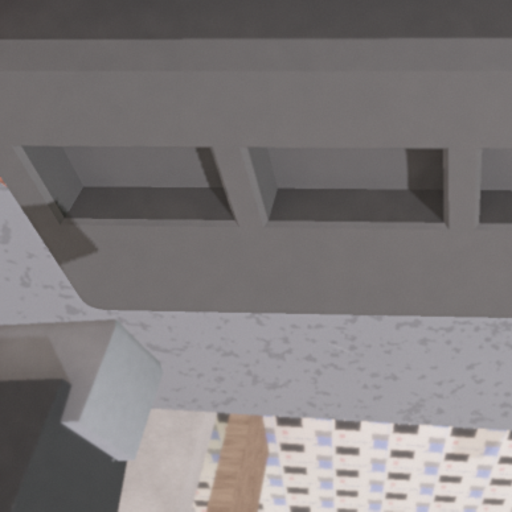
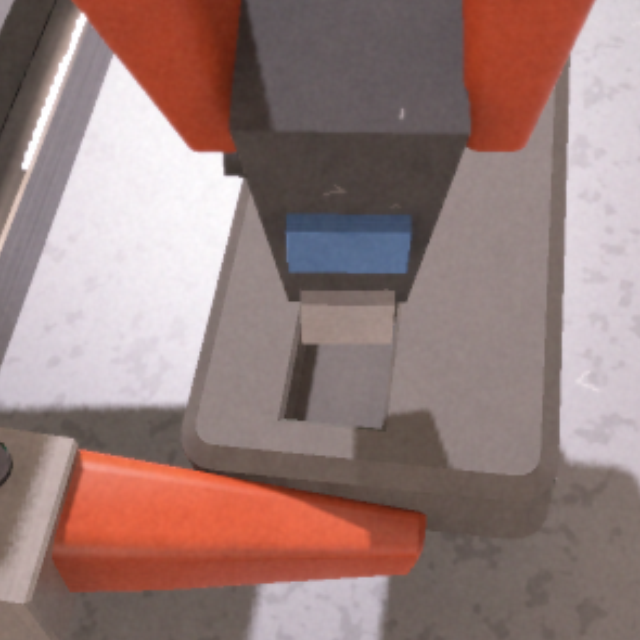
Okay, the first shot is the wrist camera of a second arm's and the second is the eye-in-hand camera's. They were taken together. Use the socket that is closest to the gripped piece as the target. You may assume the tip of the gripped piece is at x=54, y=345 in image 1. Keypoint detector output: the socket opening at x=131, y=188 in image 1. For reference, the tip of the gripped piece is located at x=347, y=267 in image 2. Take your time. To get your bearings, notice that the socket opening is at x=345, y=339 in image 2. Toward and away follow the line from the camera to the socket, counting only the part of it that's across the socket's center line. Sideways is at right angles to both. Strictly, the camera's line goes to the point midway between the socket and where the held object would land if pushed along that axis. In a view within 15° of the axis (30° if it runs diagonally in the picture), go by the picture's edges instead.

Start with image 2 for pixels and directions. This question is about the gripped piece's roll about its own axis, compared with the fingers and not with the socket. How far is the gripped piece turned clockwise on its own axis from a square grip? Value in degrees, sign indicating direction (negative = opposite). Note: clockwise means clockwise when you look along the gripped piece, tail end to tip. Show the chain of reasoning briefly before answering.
Across its tip, its midline runs from x=307, y=267 to x=388, y=268
Square in the fingers, that would run from x=307, y=265 to x=388, y=269
So it's rolled about 2° anticlockwise
So: -2
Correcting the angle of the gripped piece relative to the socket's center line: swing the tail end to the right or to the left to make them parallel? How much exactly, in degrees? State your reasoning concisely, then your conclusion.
Tip at x=347, y=267
30 mm back along its center line: x=350, y=87
If it were straight, that would be at x=318, y=84
The difference has a component of 31.3 px to the right
At about 12.25 px/mm, that's 31.3 / 12.25 = 2.6 mm
Its tail end leans asin(2.6 / 30) = 5° that way, so its tip points to the left
So: left, 5°
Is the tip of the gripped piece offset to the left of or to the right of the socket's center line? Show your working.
Tip at x=347, y=267, socket at x=345, y=339
Gap along the axis ≈ 19.0 mm
Pushed straight in, it lands at x=360, y=348
Its miss has a component of 13.8 px to the right
Scale that way ≈ 8.47 px/mm
Offset = 13.8 / 8.47 = 1.6 mm
So: right
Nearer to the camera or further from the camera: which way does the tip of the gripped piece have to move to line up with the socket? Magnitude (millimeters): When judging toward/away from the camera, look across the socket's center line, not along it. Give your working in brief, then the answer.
Image 2: tip at x=347, y=267, socket at x=345, y=339
Image 1: tip at x=54, y=345, socket at x=131, y=188
Let g be the gap along the axis, d the offset away from image 2's camera, and s the offset to the right in image 2
s ≈ 1.6 mm
In image 2 it looks 7.1 mm out along the axis: 0.45 g + 0.89 d - 0.01 s = 7.1
In image 1 it looks 16.0 mm out along the axis: 0.77 g - 0.51 d + 0.38 s = 16.0
Solving: g = 18.9 mm, d = -1.6 mm
So: further, 1.6 mm
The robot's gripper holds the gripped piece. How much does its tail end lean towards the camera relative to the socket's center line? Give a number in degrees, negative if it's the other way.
1
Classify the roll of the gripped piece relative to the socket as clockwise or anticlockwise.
anticlockwise
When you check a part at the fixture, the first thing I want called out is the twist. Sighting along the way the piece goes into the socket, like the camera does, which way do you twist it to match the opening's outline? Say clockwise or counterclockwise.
clockwise
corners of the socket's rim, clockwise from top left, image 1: x=18, y=149, x=208, y=150, x=233, y=223, x=62, y=221
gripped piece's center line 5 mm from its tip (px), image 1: x=31, y=397
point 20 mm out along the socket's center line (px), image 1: x=50, y=343
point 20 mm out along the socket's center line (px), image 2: x=329, y=253
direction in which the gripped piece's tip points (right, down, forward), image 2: [-0.04, 0.59, 0.80]
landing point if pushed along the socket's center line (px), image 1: x=128, y=200
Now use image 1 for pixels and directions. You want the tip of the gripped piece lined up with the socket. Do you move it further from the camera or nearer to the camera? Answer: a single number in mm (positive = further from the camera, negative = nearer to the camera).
-2.2
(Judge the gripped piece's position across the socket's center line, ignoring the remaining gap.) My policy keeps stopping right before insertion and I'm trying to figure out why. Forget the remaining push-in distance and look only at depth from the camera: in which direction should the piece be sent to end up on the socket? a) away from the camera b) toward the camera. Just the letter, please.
b
